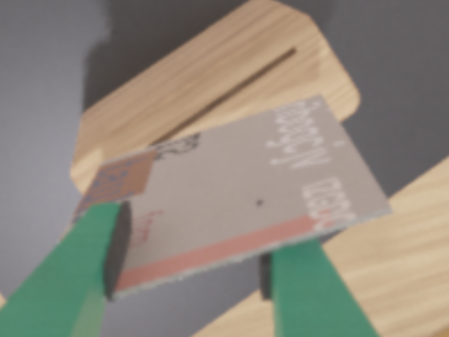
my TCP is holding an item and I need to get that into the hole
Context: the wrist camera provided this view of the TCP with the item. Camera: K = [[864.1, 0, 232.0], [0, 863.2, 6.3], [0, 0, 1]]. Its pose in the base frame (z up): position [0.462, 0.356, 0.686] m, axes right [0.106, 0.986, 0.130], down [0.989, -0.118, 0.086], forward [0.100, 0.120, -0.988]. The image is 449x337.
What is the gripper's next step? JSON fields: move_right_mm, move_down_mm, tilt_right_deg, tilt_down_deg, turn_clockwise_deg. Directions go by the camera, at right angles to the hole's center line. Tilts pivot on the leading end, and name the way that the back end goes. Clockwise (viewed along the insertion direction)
{"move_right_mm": -2.0, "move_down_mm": -2.9, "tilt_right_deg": 7, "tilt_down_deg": 0, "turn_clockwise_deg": -16}
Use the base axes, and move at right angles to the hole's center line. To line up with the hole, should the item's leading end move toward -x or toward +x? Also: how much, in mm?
-x, 3 mm
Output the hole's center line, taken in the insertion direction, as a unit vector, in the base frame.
[0.00, 0.00, -1.00]
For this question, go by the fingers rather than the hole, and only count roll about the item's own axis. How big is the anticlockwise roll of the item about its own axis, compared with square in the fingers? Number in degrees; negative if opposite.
17
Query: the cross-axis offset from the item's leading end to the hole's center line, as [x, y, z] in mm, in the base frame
[-3.1, -1.7, 0.0]
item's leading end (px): [212, 129]
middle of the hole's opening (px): [201, 113]
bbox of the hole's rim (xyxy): [105, 47, 295, 180]
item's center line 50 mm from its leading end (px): [207, 191]
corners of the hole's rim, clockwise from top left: [105, 174], [292, 47], [295, 53], [109, 180]
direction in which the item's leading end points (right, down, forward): [-0.01, -0.08, 1.00]
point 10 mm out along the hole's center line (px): [205, 122]
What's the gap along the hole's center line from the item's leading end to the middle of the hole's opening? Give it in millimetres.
Unclear from nearly end-on: probably 0 to 17 mm. A side view would settle it.
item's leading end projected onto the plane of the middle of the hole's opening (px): [210, 124]
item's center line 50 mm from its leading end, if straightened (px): [242, 192]
